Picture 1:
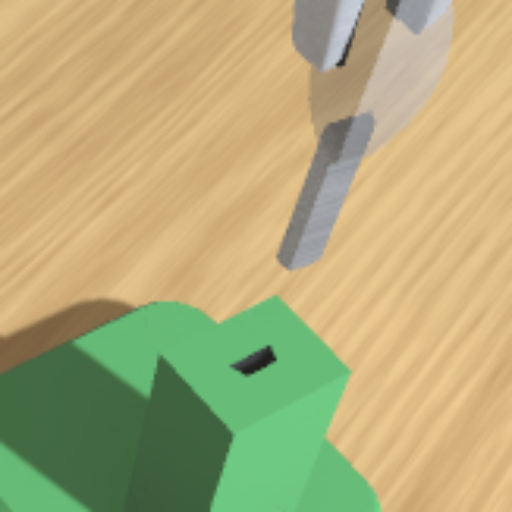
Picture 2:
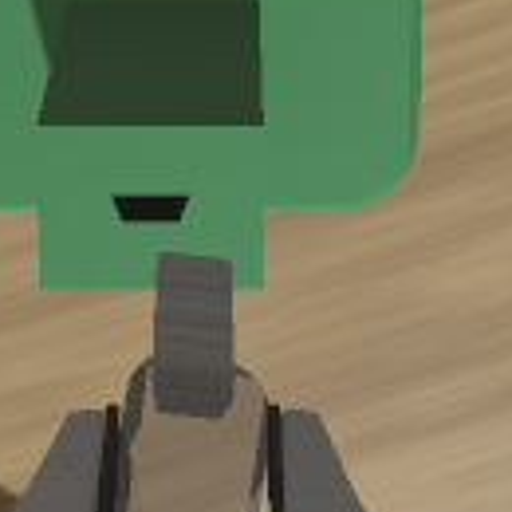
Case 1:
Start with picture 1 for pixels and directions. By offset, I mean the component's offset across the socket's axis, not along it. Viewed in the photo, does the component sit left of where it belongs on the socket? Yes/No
No
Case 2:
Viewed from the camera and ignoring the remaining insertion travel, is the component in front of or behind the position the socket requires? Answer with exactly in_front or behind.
behind
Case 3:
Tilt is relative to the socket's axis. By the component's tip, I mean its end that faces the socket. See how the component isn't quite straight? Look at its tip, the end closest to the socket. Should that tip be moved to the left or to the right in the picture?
Right
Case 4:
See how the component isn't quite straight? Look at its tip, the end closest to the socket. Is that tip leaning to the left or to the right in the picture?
Left
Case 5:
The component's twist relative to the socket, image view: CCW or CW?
CW
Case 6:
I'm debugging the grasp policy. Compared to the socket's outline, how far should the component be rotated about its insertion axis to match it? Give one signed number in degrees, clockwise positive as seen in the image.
-8°
